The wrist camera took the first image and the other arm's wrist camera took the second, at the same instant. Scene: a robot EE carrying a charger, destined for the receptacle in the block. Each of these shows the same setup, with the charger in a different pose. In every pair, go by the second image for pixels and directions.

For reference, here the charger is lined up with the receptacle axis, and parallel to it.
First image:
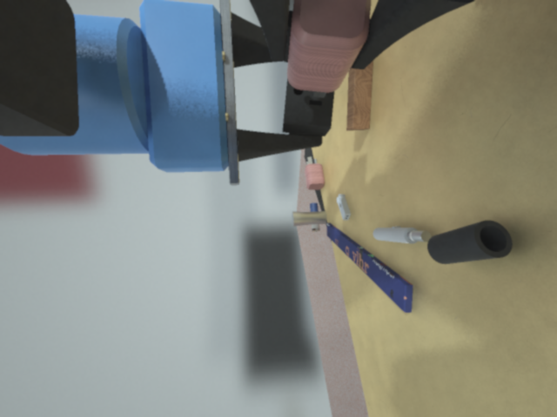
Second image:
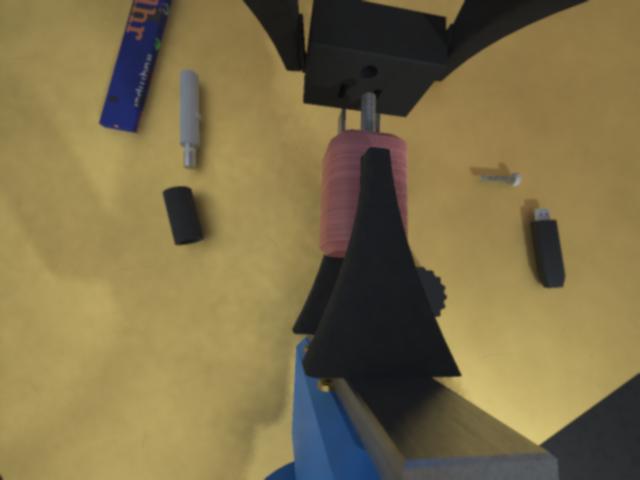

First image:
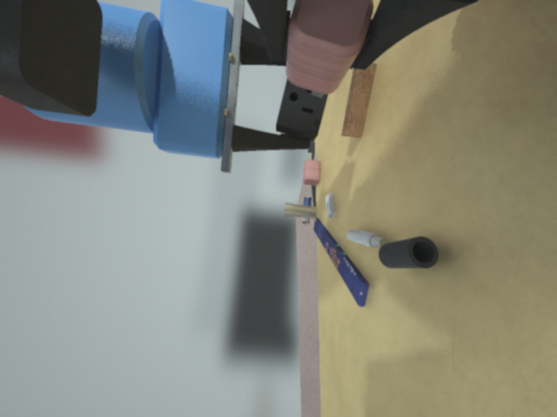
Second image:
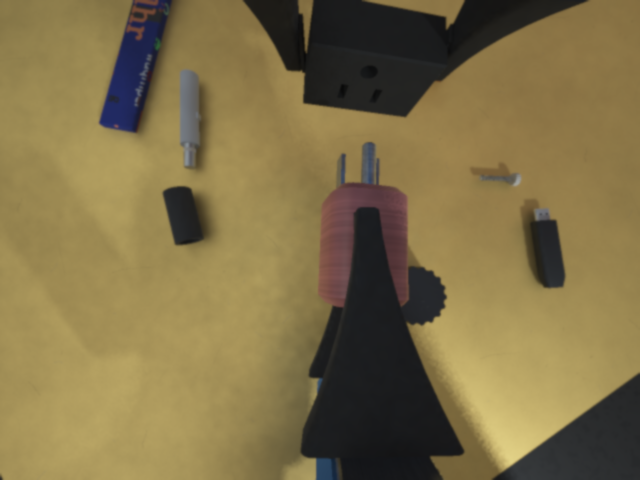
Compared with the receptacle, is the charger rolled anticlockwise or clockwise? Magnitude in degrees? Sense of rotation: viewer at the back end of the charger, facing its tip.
clockwise, 3°
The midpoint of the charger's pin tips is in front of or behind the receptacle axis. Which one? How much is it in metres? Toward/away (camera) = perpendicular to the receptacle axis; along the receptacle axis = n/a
behind, 0.0025 m
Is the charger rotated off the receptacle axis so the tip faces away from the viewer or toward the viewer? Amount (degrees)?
0°
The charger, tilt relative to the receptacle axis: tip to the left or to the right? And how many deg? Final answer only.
0°
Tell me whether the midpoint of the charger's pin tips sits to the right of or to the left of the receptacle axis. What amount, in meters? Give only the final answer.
right, 0.0002 m
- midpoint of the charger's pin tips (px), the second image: [362, 152]
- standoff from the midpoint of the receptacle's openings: 0.0245 m

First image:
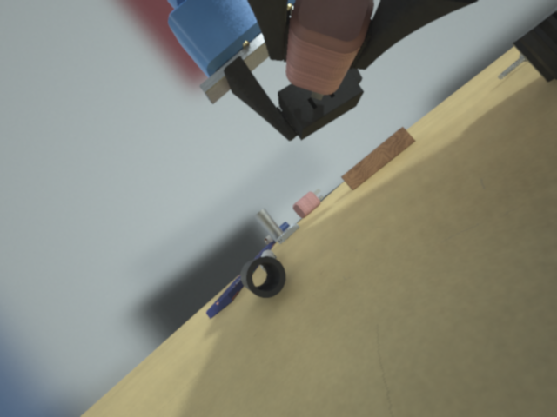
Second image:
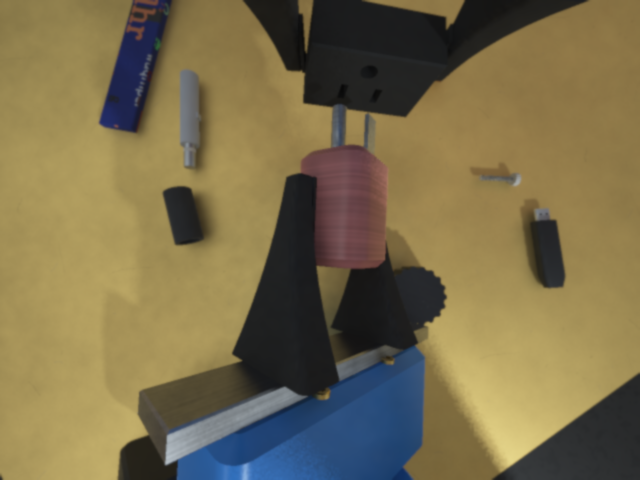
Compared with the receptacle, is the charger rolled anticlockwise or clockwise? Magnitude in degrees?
anticlockwise, 41°
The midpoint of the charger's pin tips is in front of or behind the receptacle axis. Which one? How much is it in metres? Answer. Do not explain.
in front, 0.0014 m
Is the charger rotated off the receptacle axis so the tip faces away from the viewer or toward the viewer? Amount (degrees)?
toward, 6°
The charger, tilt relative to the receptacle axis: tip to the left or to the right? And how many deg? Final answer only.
right, 1°
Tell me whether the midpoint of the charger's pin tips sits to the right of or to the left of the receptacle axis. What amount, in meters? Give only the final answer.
left, 0.0053 m
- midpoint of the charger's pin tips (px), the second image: [347, 114]
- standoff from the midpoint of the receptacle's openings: 0.0123 m
